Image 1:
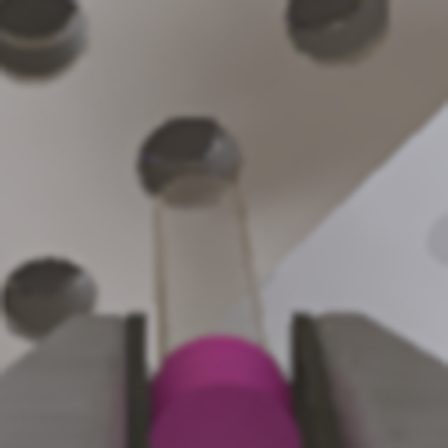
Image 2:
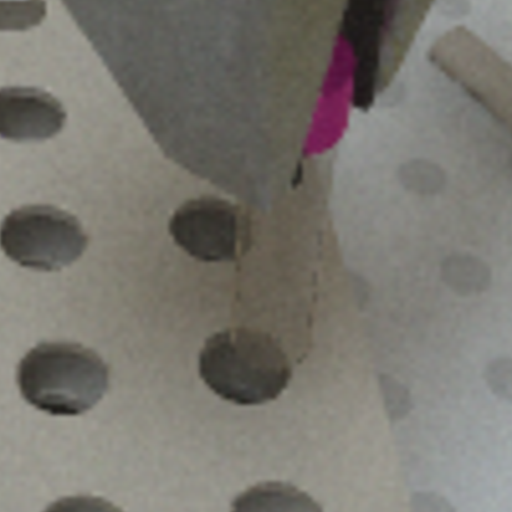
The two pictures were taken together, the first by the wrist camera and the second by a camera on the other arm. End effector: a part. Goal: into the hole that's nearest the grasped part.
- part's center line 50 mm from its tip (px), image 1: [220, 413]
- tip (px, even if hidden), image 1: [198, 212]
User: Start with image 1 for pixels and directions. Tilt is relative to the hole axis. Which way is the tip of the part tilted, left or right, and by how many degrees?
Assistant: Right, 4 degrees
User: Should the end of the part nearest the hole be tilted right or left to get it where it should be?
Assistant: left
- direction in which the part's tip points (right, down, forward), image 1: [0.02, -0.35, 0.94]
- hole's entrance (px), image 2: [244, 365]
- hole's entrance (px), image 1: [189, 164]
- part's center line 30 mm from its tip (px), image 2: [283, 205]
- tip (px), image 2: [270, 341]
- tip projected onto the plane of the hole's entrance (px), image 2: [261, 375]
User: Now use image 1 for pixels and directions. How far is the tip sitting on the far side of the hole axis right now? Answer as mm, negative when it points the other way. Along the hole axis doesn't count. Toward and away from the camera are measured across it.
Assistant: 2.9
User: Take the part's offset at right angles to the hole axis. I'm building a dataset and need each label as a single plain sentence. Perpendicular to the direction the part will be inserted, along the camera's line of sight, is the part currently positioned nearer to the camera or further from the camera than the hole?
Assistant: It is positioned further from the camera.
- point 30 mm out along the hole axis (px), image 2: [278, 231]
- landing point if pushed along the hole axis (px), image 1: [190, 184]
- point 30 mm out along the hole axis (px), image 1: [221, 274]
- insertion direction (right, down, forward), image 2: [-0.01, 0.67, 0.74]
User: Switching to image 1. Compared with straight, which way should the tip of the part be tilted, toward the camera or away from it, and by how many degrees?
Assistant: Toward the camera, 5°
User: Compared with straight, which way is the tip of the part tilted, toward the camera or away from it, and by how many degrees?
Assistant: Away from the camera, 5°
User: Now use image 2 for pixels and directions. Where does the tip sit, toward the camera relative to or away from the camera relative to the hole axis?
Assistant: toward
